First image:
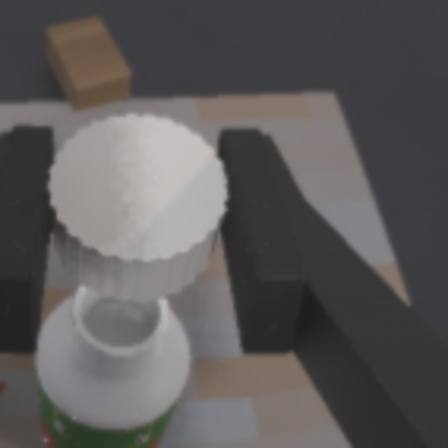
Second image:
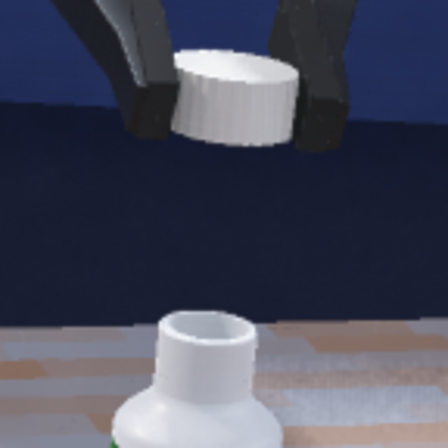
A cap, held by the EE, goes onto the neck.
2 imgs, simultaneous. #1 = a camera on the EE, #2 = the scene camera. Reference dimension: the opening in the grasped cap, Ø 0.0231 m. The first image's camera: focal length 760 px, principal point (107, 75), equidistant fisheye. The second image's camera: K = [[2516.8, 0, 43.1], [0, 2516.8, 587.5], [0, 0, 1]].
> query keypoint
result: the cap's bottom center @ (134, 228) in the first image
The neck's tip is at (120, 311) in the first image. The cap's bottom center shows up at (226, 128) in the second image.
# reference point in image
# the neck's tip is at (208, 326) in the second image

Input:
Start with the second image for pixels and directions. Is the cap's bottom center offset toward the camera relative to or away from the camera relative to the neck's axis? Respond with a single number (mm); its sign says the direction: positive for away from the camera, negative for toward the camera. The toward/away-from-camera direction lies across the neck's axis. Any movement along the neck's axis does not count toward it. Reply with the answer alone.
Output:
5.9
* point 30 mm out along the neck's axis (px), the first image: (131, 243)
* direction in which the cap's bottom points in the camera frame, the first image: [-0.02, 0.69, 0.73]
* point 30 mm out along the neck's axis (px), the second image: (221, 199)
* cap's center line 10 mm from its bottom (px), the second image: (231, 83)
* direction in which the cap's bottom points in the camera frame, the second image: [-0.10, 0.90, 0.41]
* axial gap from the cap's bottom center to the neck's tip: 44.6 mm
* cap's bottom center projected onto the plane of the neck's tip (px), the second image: (206, 317)
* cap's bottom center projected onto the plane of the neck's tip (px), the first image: (117, 334)
